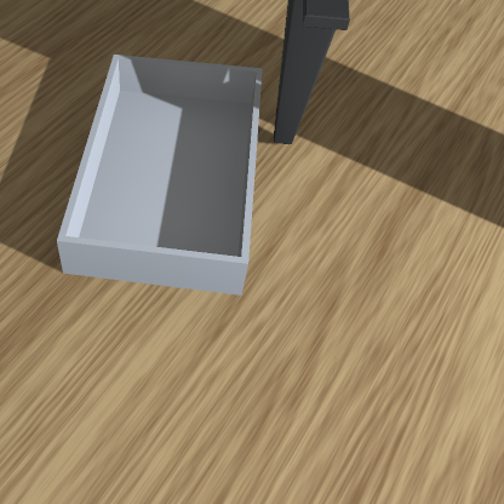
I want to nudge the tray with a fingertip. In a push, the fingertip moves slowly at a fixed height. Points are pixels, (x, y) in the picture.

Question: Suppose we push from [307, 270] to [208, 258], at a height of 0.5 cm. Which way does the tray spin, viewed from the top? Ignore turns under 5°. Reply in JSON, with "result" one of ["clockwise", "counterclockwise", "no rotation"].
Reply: {"result": "clockwise"}
